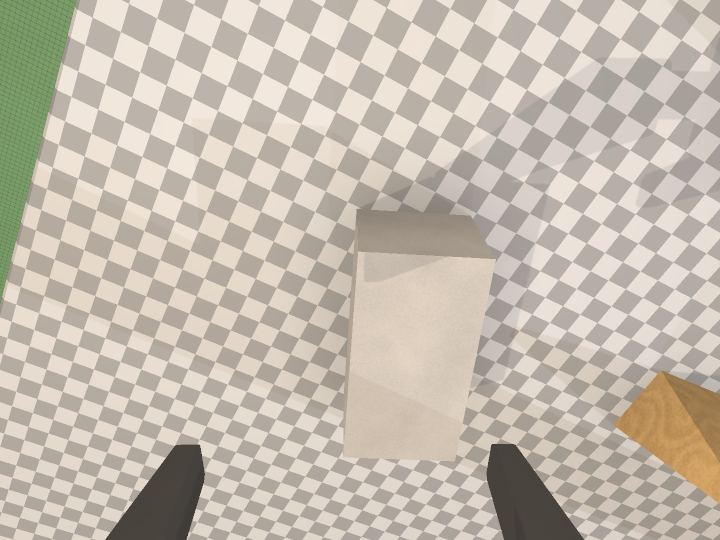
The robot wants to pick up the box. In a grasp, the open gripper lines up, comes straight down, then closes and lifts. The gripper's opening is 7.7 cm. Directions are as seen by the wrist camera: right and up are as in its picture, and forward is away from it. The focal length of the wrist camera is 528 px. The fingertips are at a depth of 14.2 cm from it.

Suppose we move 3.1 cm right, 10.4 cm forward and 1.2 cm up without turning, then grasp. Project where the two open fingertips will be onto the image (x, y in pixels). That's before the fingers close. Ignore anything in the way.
(336, 354) and (500, 354)

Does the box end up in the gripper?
Yes.
